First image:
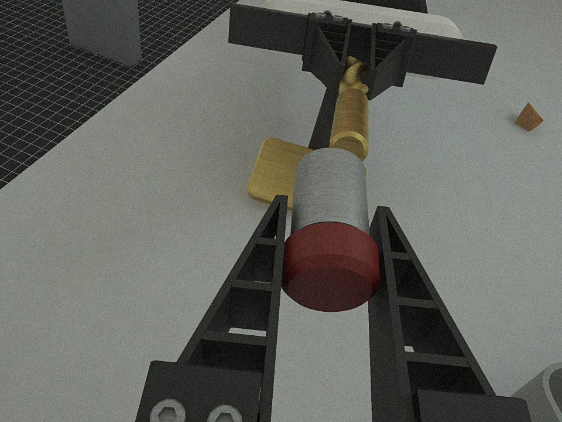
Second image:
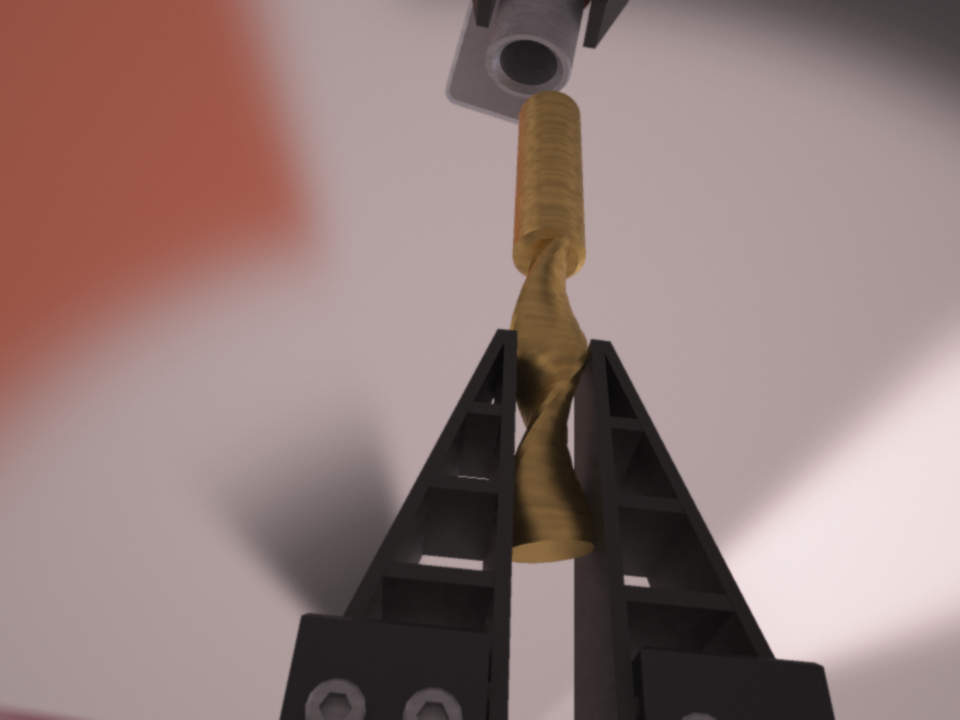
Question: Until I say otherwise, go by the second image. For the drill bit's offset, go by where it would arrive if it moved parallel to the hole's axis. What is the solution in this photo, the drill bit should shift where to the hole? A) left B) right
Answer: A

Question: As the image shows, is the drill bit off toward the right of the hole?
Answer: Yes

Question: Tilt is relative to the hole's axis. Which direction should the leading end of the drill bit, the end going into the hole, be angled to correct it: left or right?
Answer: right

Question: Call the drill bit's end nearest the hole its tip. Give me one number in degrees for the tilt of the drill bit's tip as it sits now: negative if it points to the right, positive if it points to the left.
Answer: +6°

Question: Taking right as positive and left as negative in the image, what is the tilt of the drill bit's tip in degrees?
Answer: -6°

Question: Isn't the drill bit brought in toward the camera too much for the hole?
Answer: Yes

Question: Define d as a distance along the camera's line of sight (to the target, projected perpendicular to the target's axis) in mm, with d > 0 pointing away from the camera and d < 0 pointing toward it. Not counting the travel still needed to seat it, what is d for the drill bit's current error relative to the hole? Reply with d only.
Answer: -6.5

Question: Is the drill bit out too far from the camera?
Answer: No

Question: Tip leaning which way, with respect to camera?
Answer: Away from the camera.
